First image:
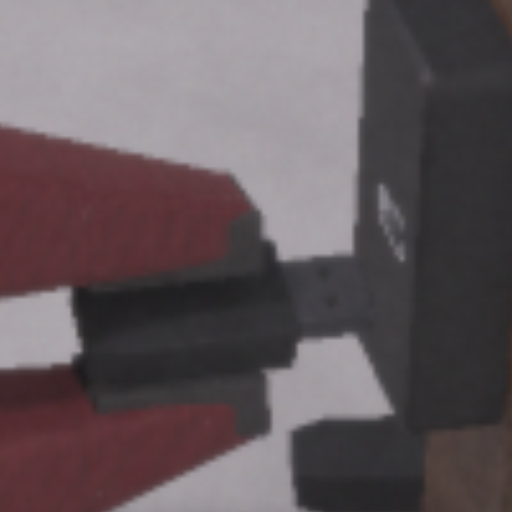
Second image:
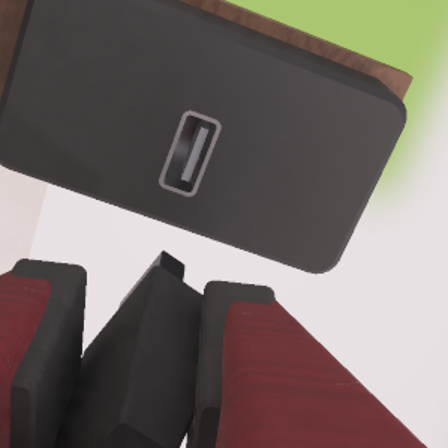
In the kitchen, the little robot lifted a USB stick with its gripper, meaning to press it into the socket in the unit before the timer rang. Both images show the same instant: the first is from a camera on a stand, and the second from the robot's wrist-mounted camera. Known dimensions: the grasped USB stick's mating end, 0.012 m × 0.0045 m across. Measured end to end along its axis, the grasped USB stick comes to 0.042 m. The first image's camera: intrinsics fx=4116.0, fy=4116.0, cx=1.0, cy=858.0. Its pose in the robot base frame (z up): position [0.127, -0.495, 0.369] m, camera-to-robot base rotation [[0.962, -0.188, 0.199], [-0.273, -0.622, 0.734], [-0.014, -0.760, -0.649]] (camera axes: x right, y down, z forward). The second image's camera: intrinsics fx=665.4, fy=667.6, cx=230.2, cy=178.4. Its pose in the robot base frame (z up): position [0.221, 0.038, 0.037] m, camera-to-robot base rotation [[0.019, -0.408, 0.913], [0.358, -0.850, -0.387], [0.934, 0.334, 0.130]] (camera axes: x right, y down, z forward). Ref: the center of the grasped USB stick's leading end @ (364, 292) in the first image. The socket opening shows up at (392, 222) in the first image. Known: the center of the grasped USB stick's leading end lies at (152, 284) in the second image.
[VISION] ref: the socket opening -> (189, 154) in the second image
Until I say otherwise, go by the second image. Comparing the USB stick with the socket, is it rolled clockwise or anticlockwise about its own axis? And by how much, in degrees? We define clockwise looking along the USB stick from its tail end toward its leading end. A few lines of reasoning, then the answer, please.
Across its leading end, its midline runs from (141, 276) to (164, 291)
Matched to the socket, that would run from (139, 279) to (165, 288)
So it's rolled about 17° clockwise
So: clockwise, 17 deg
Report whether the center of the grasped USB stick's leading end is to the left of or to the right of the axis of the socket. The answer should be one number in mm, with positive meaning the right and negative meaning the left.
-2.0
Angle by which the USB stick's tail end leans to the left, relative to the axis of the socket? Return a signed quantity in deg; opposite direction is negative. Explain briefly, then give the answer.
Leading end at (152, 284)
30 mm back along its center line: (125, 406)
If it were straight, that would be at (126, 409)
The difference has a component of 1.5 px to the left
At about 8.58 px/mm, that's 1.5 / 8.58 = 0.2 mm
Its tail end leans asin(0.2 / 30) = 0° that way
So: 0
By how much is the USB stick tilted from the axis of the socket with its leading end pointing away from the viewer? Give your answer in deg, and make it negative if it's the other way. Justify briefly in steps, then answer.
Leading end at (152, 284)
30 mm back along its center line: (125, 406)
If it were straight, that would be at (126, 409)
The difference has a component of 2.4 px toward the viewer
At about 7.06 px/mm, that's 2.4 / 7.06 = 0.3 mm
Its tail end leans asin(0.3 / 30) = 1° that way, so its leading end points away from the viewer
So: 1
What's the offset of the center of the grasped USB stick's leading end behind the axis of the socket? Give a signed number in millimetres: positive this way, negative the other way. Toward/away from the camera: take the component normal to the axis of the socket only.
19.4
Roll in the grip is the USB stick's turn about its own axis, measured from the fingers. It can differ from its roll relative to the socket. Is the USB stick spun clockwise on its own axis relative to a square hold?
yes
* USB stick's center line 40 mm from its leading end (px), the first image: (93, 325)
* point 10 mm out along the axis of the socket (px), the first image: (326, 229)
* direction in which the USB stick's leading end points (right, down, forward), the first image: [0.98, -0.14, 0.13]
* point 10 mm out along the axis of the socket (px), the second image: (186, 174)
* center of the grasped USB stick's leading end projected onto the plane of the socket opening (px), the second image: (158, 257)
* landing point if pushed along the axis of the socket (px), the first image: (428, 284)
